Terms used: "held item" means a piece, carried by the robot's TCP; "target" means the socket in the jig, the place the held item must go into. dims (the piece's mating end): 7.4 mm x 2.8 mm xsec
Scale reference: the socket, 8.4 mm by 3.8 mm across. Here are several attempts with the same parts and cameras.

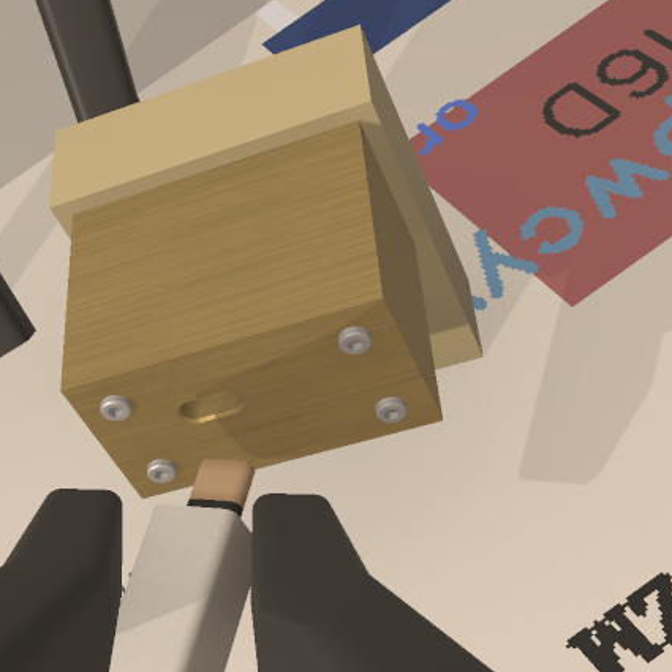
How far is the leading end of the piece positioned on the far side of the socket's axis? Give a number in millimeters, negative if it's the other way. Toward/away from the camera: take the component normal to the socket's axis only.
-4.6
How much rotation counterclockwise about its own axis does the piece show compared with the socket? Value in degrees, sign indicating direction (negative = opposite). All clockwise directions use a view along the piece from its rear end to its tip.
-0.4
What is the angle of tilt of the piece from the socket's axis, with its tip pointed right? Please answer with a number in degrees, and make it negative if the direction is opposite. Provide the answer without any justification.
+17.7
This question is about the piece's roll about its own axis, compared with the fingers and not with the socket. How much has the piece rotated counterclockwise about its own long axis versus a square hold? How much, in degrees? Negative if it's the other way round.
+24.7
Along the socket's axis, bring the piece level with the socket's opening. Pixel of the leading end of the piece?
(226,384)

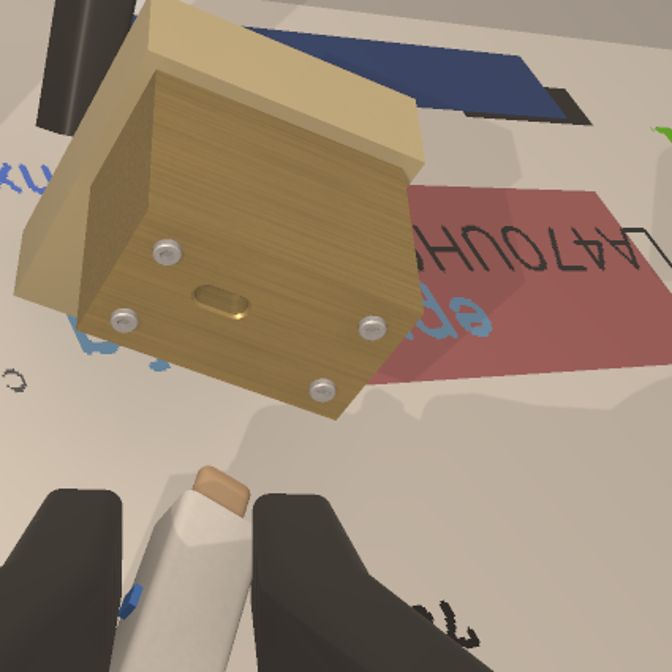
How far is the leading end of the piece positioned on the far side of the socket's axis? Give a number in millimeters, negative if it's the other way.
-2.8
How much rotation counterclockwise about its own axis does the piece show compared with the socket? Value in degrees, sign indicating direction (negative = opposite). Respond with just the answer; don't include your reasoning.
-2.5
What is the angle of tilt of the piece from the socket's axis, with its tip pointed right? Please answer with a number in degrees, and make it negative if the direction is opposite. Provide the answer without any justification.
+13.2
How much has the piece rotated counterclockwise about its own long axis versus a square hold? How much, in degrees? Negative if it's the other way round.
-28.2
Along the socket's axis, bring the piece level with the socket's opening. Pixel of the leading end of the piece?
(224,287)

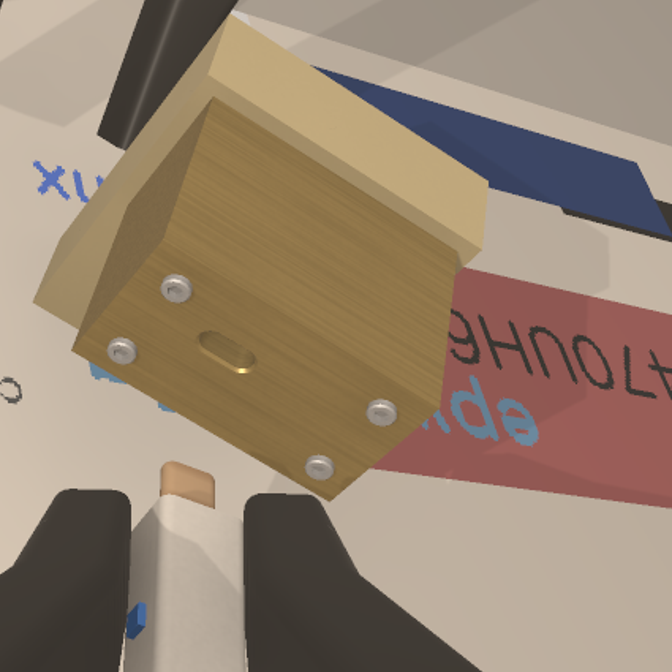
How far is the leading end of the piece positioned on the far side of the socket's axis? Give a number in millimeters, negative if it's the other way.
+1.9
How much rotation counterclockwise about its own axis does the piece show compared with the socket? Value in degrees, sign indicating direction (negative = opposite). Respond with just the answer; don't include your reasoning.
+3.0
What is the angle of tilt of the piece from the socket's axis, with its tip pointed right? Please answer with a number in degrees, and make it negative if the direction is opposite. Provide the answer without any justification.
-10.9
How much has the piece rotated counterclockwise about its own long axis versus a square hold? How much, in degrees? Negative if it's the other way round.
-27.5
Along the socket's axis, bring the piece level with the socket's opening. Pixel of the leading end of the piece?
(219,360)

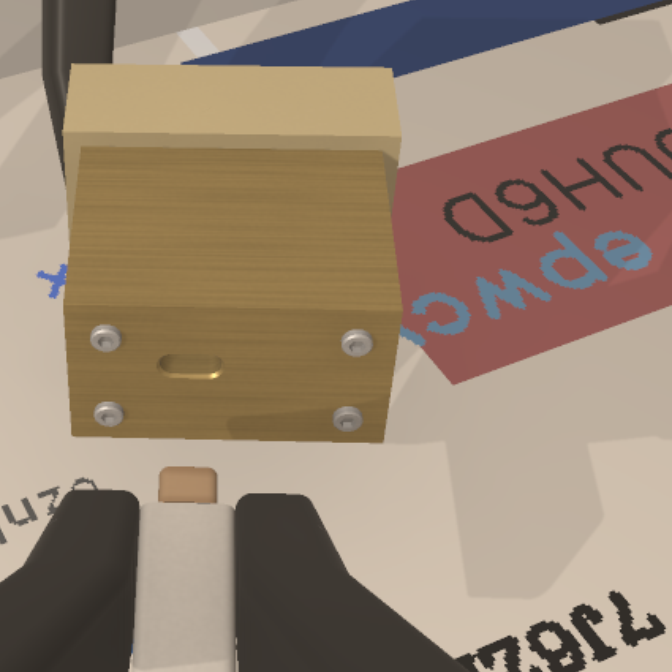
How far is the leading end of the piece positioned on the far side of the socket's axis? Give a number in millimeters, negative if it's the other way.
0.0
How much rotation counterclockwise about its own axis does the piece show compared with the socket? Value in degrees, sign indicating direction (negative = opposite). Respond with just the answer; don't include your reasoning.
0.0
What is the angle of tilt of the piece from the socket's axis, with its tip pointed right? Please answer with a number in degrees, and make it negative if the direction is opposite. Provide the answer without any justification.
0.0
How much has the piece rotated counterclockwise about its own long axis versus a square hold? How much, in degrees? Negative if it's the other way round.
0.0
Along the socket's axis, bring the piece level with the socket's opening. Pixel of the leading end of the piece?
(190,366)

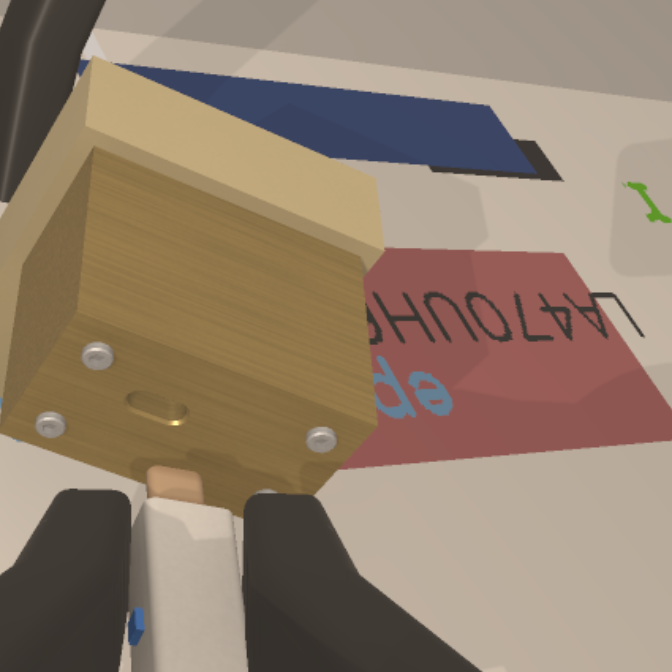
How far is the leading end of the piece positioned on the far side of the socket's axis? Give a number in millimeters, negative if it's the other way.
-0.9
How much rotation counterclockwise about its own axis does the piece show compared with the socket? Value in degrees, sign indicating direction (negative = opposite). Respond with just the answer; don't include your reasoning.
+9.2
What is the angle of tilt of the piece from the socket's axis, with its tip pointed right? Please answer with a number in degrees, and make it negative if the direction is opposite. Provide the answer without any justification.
-5.1
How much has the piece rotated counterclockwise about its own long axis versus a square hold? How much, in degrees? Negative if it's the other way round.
-17.8
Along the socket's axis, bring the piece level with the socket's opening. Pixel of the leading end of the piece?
(175,404)

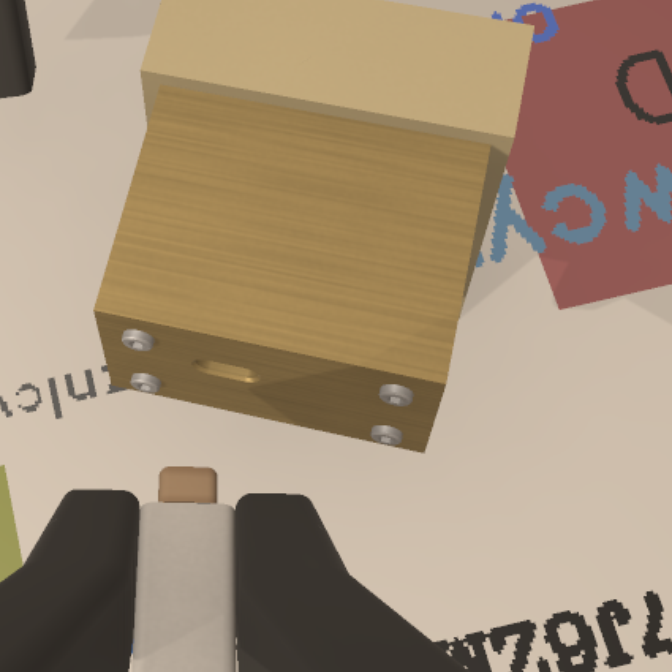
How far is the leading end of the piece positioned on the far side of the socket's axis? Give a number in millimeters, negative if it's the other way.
-0.2
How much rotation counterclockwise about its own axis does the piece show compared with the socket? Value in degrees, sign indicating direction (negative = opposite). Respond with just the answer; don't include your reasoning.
0.0
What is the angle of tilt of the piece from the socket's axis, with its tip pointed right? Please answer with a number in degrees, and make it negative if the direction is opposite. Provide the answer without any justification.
-10.1
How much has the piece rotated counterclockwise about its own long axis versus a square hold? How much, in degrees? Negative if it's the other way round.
0.0
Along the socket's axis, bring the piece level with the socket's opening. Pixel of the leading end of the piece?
(215,367)
